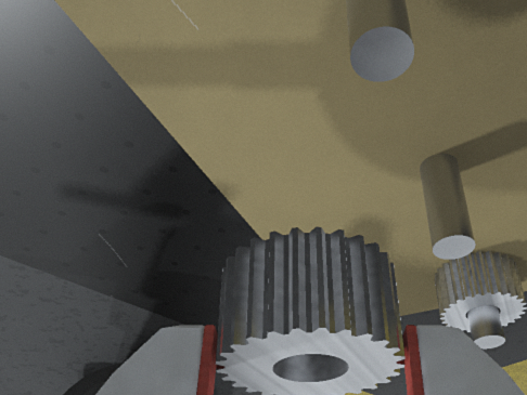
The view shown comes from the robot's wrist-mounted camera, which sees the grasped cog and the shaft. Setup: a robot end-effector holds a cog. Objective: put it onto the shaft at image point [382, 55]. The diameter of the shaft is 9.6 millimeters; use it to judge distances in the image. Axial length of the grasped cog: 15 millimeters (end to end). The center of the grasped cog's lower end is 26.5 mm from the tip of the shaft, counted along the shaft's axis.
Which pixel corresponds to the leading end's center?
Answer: [308, 277]
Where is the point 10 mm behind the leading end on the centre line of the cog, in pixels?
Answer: [309, 335]
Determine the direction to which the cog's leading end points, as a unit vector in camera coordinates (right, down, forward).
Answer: [-0.02, -0.85, 0.53]
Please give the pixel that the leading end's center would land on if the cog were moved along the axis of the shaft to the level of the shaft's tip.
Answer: [307, 154]
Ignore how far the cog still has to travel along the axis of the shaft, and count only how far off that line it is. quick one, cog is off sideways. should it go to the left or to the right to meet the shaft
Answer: to the right
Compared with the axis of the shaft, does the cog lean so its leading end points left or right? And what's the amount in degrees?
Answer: 1 degree left
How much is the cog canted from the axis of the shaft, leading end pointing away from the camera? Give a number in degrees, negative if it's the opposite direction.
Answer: -1
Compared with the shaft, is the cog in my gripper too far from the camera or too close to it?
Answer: It's too far from the camera.
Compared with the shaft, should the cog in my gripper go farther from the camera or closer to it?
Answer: It should go closer to the camera.
